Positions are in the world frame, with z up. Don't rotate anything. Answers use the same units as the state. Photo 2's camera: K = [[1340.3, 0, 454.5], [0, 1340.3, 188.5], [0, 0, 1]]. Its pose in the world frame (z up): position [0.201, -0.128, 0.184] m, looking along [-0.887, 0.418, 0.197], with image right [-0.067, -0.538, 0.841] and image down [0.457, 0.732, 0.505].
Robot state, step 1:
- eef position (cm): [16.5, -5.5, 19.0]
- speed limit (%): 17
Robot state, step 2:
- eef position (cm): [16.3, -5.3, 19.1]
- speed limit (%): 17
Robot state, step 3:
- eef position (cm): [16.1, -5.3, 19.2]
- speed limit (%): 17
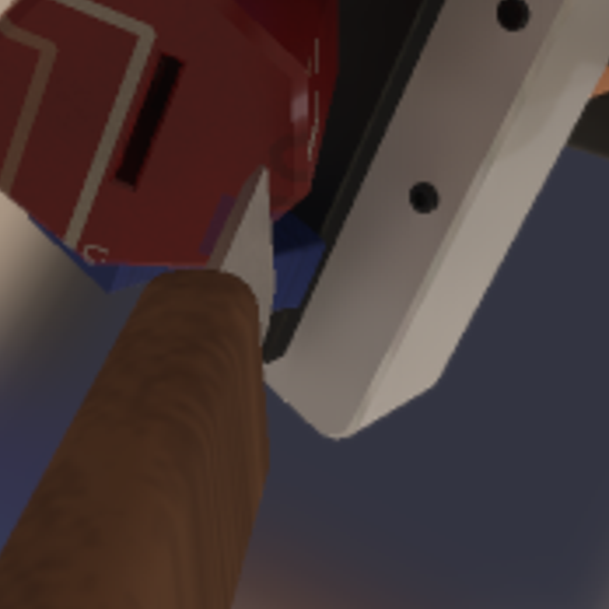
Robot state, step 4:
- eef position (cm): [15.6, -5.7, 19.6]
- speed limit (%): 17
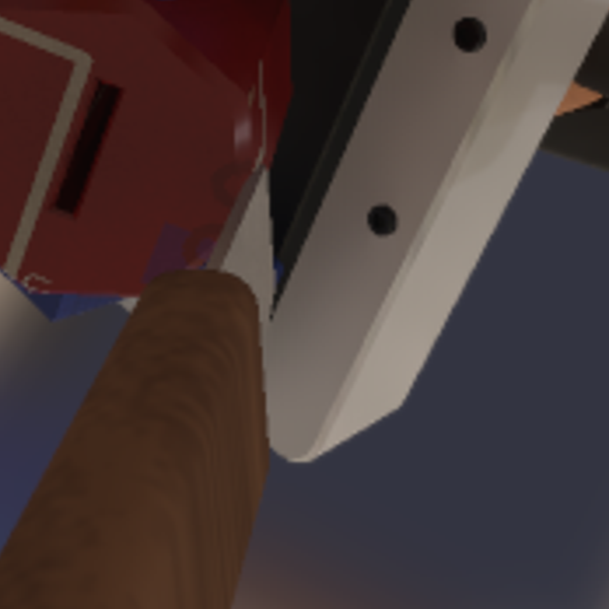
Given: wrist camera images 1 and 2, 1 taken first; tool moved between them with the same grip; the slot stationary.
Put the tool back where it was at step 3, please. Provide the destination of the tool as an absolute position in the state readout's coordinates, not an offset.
[16.1, -5.3, 19.2]
